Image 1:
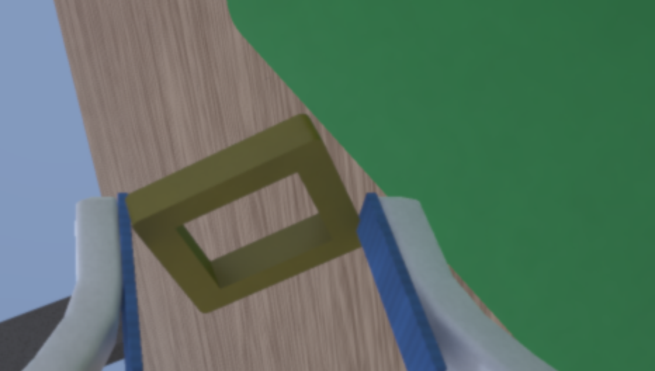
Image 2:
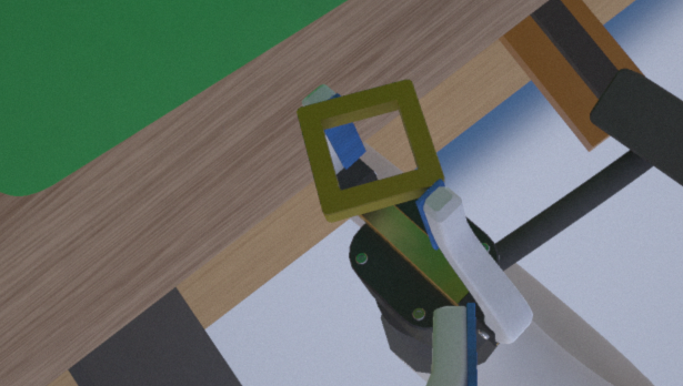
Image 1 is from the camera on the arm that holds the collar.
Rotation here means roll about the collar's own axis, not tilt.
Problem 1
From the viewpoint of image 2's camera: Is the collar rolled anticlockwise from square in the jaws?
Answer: no
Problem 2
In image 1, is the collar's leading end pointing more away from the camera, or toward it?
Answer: away
